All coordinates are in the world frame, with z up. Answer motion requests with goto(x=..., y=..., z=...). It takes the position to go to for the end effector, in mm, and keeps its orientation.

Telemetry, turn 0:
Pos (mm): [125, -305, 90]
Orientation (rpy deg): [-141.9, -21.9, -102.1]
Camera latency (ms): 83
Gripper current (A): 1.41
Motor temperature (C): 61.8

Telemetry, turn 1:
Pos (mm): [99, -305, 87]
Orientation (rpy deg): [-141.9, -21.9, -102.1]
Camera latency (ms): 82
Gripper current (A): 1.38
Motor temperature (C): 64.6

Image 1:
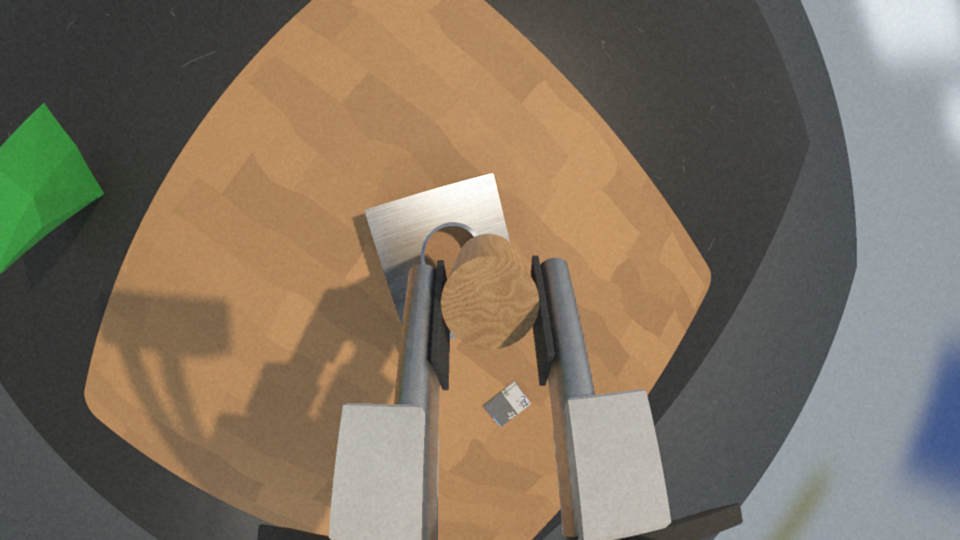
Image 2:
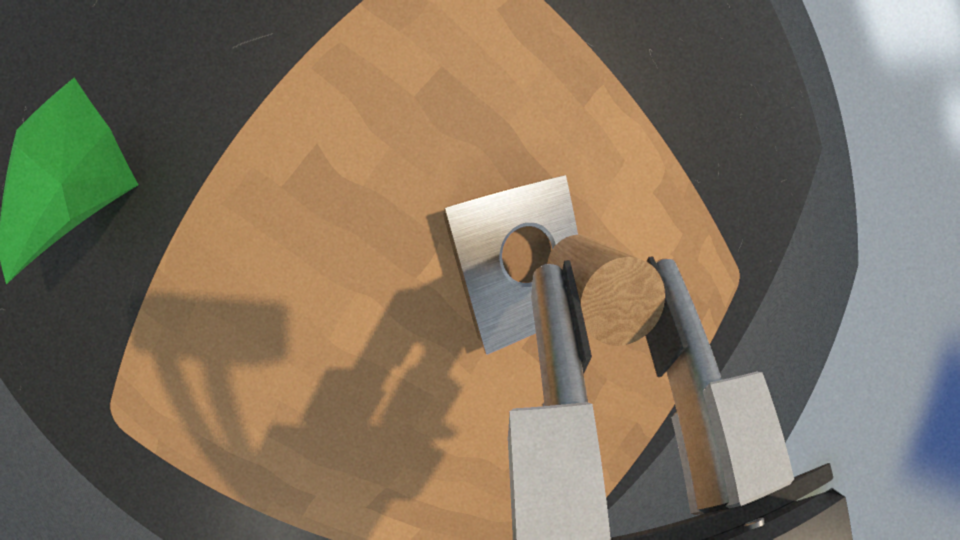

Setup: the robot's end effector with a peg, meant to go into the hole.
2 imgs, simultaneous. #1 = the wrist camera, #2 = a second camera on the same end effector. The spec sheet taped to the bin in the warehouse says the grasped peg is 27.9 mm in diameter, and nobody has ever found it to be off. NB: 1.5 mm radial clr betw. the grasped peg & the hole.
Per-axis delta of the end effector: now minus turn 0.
[-26, 0, -3]
